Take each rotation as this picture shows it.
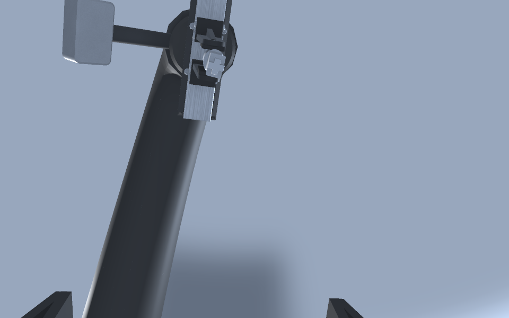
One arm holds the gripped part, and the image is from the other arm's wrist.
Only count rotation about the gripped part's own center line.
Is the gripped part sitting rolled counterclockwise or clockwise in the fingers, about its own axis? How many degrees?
6° clockwise
